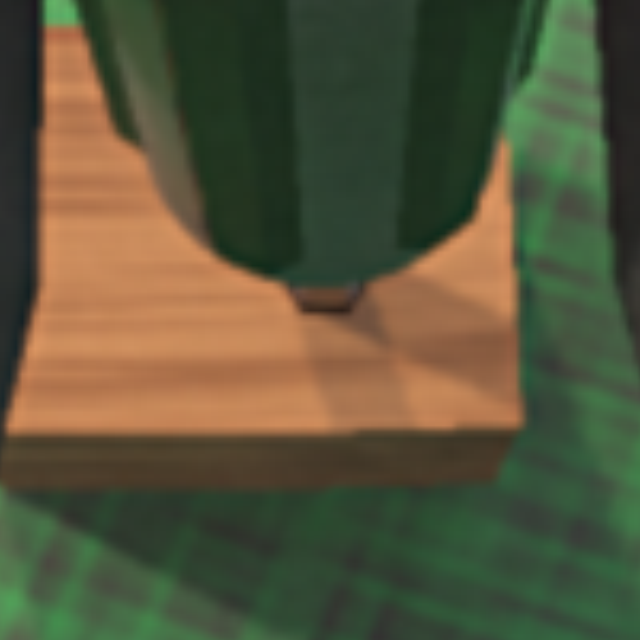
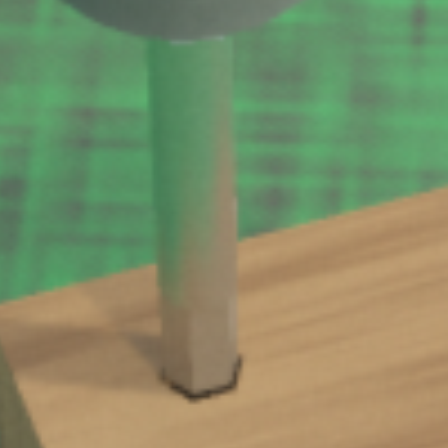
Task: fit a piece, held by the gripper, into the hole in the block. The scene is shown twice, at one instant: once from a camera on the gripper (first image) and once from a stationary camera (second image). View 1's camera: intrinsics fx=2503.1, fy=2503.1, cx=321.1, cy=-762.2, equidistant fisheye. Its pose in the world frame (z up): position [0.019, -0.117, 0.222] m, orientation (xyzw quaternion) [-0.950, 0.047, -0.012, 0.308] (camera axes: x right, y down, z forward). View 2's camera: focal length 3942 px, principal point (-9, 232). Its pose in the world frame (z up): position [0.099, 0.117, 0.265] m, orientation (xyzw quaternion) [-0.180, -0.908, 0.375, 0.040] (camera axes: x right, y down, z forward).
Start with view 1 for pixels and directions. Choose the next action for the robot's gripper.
It's lined up and straight, so push it straight in.
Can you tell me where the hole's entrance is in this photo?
(325, 274)
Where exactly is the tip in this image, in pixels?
(325, 274)
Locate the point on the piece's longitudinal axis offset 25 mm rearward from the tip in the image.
(323, 195)
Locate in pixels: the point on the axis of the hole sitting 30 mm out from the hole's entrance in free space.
(322, 177)
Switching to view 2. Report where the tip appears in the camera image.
(200, 367)
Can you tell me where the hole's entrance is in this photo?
(200, 369)
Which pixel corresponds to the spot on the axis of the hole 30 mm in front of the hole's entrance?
(190, 94)
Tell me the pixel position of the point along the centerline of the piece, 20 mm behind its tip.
(194, 188)
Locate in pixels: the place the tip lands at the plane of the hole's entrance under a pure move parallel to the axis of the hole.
(200, 369)
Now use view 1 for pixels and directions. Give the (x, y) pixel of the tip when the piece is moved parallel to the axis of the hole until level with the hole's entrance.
(325, 274)
